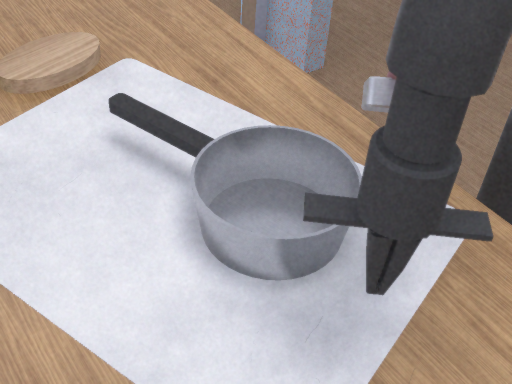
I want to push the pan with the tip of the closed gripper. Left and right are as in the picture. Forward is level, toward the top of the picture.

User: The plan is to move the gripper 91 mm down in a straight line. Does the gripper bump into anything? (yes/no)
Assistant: yes
